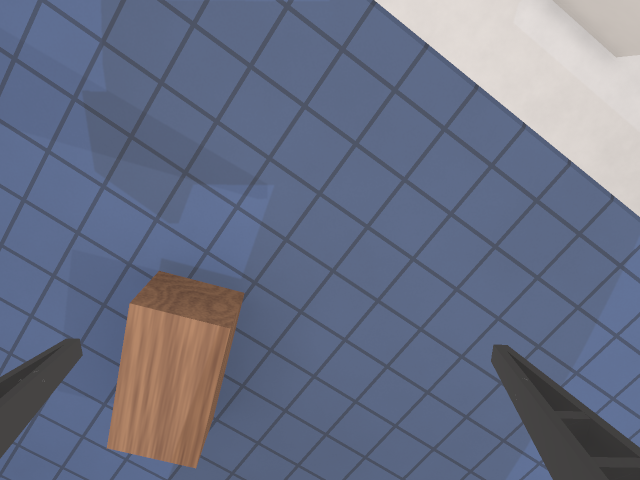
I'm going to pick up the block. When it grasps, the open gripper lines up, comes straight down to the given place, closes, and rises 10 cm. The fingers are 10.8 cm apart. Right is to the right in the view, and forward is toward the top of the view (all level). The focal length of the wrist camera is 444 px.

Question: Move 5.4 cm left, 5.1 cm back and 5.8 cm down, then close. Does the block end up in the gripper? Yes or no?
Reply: Yes

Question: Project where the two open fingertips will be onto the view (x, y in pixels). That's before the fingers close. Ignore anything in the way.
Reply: [46, 374] and [300, 378]

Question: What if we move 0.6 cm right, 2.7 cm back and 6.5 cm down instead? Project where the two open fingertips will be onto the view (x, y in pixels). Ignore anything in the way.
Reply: [187, 316] and [444, 320]

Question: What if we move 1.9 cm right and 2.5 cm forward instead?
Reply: [142, 260] and [585, 266]

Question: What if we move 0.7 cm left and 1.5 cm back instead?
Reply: [66, 394] and [459, 400]

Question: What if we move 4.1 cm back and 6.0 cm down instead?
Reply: [172, 351] and [429, 355]

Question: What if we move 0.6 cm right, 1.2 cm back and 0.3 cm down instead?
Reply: [114, 377] and [502, 383]

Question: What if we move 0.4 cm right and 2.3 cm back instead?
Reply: [109, 417] and [495, 423]

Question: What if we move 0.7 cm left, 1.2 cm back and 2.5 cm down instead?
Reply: [107, 336] and [438, 341]
